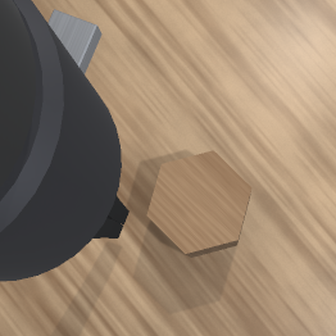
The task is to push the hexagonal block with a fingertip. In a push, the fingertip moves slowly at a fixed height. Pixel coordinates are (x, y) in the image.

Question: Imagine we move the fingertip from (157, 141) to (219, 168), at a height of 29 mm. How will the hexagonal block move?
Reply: It slides, and turns clockwise by about 25° (seen from above).
